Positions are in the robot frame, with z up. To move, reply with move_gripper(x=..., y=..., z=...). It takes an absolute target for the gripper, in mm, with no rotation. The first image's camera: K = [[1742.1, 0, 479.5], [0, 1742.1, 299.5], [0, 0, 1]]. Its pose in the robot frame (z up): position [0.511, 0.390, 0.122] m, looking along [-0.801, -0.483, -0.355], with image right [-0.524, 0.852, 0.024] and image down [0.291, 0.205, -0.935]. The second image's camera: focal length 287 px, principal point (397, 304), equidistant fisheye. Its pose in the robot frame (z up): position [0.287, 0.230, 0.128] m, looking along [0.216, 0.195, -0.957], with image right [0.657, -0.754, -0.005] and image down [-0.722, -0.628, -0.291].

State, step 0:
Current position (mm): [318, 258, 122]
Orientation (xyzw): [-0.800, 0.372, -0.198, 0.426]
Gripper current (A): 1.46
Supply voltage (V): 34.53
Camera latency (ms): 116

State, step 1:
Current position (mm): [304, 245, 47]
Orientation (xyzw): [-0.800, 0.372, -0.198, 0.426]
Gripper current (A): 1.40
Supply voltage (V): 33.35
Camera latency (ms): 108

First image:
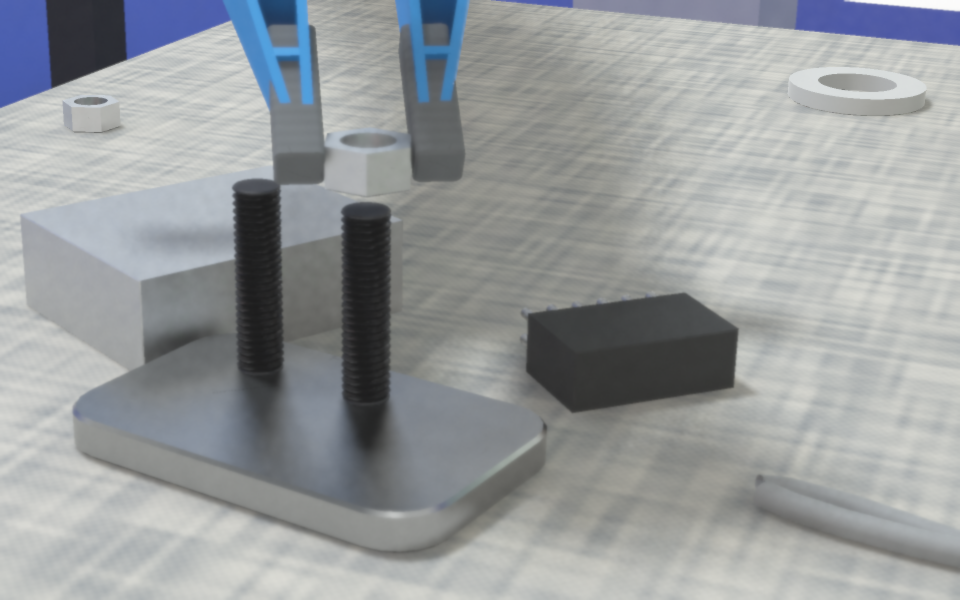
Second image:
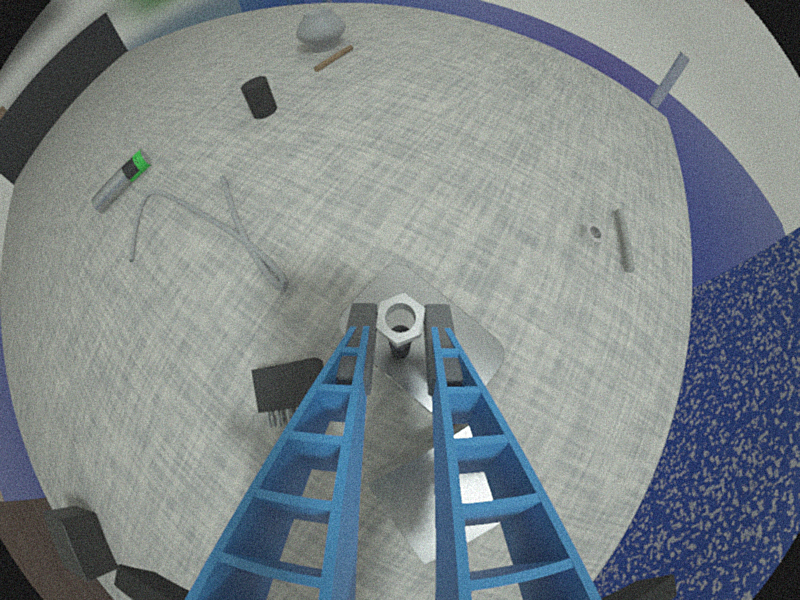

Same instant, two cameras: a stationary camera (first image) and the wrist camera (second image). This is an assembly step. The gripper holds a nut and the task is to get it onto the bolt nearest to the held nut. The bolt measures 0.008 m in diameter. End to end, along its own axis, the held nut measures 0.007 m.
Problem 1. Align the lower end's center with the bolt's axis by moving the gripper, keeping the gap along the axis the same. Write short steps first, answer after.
Now at [304, 245, 47]
Move by [-2, -2, 0]
x: 304 - 2 = 302
y: 245 - 2 = 243
z: 47 + 0 = 47
=> move_gripper(x=302, y=243, z=47)
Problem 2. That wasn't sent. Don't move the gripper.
move_gripper(x=304, y=245, z=47)
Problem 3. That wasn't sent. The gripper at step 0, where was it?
[318, 258, 122]
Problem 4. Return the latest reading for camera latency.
108 ms
